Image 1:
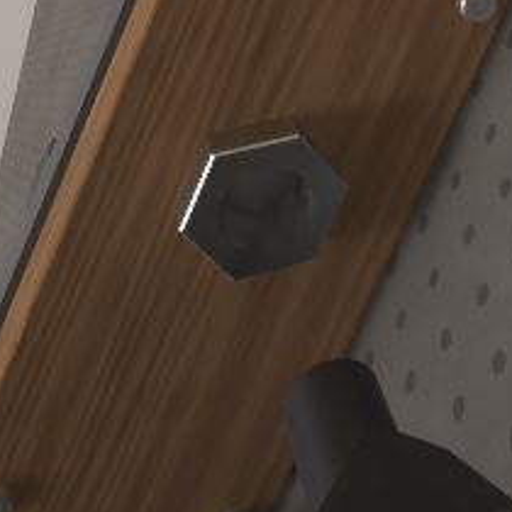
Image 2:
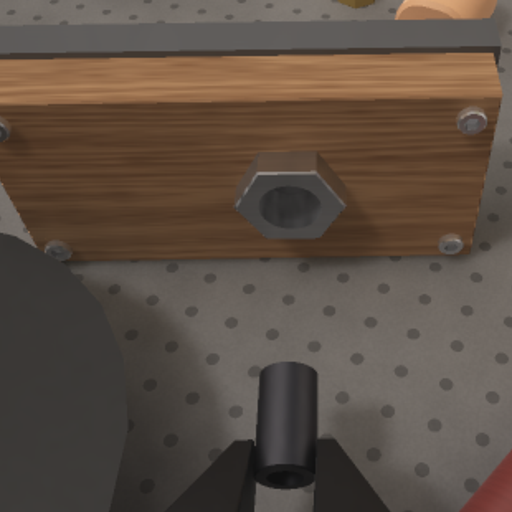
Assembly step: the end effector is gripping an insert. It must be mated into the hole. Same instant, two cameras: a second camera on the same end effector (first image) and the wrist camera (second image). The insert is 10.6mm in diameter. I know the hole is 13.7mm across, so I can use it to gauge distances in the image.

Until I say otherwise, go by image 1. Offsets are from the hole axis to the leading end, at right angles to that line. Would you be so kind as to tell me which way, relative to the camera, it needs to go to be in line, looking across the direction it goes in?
Away from the camera
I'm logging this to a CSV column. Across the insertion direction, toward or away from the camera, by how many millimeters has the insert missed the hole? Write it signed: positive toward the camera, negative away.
1
